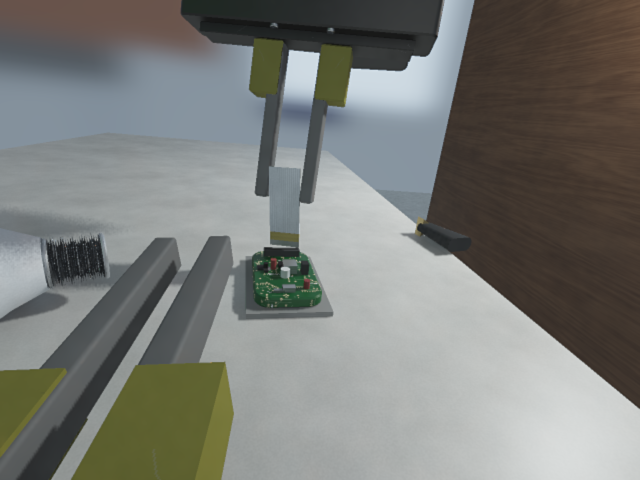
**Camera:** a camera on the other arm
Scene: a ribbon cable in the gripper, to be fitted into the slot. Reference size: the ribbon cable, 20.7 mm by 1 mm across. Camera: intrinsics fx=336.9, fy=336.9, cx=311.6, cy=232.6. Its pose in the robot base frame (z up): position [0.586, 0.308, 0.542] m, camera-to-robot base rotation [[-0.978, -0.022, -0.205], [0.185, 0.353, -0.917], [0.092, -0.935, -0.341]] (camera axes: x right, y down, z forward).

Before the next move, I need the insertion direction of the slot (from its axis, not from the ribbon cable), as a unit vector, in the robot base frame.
[0.00, 0.00, -1.00]

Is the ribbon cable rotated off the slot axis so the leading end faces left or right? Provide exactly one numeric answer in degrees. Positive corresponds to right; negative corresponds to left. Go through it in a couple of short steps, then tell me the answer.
Leading end at (284, 245)
50 mm back along its center line: (284, 174)
If it were straight, that would be at (289, 174)
The difference has a component of 4.9 px left
At about 1.55 px/mm, that's 4.9 / 1.55 = 3.2 mm
Its tail end leans asin(3.2 / 50) = 4° that way, so its leading end points right
Answer: 4

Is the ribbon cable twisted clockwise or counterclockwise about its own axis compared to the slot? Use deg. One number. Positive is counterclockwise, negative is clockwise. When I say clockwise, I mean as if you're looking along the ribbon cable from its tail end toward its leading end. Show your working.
Across its leading end, its midline runs from (270, 244) to (298, 247)
Matched to the slot, that would run from (269, 246) to (299, 245)
So it's rolled about 21° clockwise
Answer: -21

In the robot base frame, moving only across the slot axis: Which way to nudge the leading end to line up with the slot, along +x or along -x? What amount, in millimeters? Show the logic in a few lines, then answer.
Move right ≈ -1.7 mm, along [-0.99, 0.13, 0.00]
Move to the far side ≈ 1.1 mm, along [-0.13, -0.99, 0.00]
x: -1.7 × -0.99 + 1.1 × -0.13 = 1.5 mm
Answer: +x, 1.5 mm

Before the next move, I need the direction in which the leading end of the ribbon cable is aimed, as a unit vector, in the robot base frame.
[-0.07, -0.02, -1.00]

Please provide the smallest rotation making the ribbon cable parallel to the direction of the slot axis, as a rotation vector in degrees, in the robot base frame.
[1, -4, 0]

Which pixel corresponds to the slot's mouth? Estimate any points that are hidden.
(281, 248)

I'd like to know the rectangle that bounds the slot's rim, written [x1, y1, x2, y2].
[265, 247, 297, 249]

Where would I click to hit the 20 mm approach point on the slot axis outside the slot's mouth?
(283, 221)

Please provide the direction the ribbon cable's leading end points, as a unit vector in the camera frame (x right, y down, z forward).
[-0.03, 0.93, 0.37]

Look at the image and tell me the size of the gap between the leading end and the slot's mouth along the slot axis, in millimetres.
2.8 mm

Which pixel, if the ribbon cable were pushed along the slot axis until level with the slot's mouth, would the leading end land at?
(284, 249)

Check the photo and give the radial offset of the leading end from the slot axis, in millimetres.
2.0 mm
